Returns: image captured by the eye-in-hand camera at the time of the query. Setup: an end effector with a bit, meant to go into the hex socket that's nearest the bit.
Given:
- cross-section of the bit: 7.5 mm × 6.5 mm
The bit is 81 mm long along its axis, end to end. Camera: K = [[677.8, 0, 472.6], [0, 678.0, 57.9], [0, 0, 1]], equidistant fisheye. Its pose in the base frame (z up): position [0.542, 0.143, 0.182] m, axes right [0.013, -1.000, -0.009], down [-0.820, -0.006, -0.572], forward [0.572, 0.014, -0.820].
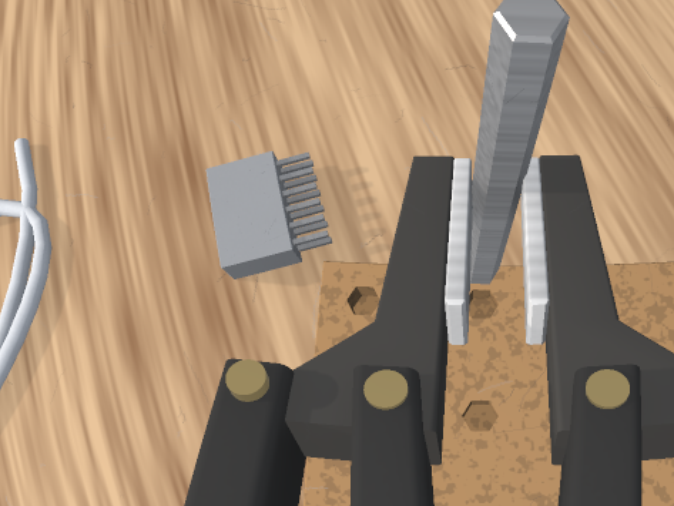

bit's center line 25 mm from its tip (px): (489, 225)
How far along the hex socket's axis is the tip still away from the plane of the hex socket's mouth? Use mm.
Hard to tell when looking along the axis: about 26 to 44 mm. A look from the side would settle it.
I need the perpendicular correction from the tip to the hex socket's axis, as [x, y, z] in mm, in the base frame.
[0.2, -0.3, 0.0]
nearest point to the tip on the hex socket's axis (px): (481, 268)
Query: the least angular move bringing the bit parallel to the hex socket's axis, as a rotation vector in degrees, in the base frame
[-3, 0, 0]
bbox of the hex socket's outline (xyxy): [464, 289, 497, 318]
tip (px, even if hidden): (480, 269)
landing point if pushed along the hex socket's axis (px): (480, 304)
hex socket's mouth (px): (481, 304)
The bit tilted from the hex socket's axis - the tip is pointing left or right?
left
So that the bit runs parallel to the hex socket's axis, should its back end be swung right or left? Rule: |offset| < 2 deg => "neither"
left
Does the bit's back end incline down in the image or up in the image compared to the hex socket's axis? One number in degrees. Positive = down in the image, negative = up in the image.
0
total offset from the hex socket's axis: 0.4 mm
